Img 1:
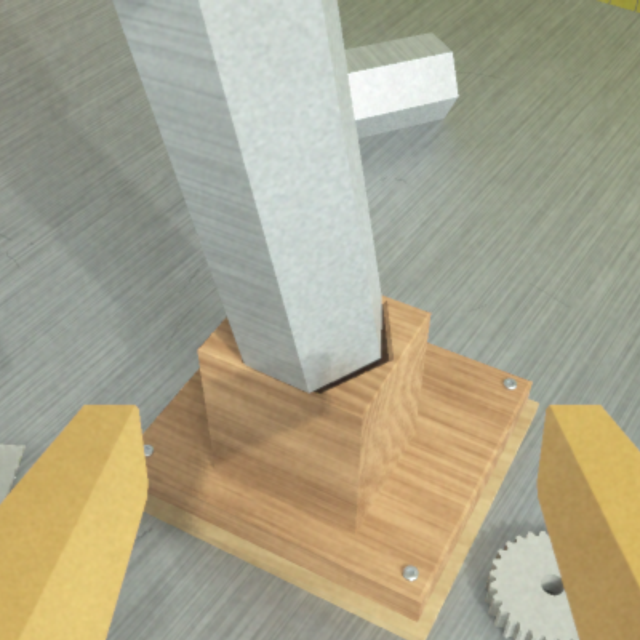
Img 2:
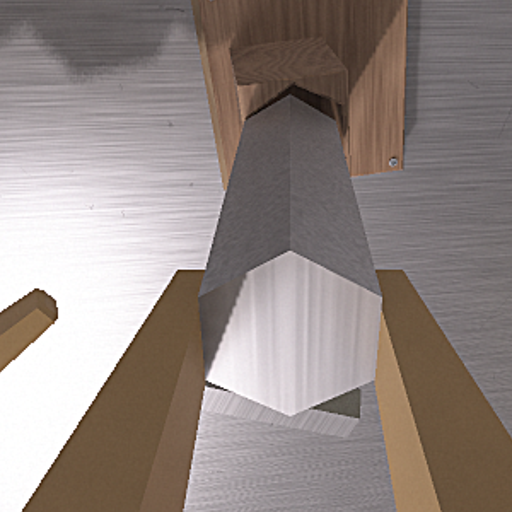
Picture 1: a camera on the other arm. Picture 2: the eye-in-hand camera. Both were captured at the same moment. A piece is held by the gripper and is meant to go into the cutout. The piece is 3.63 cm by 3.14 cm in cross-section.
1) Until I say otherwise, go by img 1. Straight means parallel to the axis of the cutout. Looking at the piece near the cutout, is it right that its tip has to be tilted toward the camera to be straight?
Yes
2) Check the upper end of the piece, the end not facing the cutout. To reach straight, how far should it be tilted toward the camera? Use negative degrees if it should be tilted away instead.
-3.7°
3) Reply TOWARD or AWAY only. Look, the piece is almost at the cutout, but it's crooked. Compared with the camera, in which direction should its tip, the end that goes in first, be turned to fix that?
TOWARD
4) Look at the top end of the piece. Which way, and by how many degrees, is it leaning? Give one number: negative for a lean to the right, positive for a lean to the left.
+9.2°
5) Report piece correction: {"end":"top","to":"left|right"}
{"end":"top","to":"right"}
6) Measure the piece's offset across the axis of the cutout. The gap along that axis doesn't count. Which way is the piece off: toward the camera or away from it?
Toward the camera, 3.6 mm.
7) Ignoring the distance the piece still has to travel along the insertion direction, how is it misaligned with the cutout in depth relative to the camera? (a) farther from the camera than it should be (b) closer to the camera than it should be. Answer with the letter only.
b
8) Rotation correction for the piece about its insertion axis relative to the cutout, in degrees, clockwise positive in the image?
-5.4
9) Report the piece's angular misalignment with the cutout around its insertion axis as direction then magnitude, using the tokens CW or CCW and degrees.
CW 5.4
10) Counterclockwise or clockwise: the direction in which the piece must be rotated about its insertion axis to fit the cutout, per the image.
counterclockwise
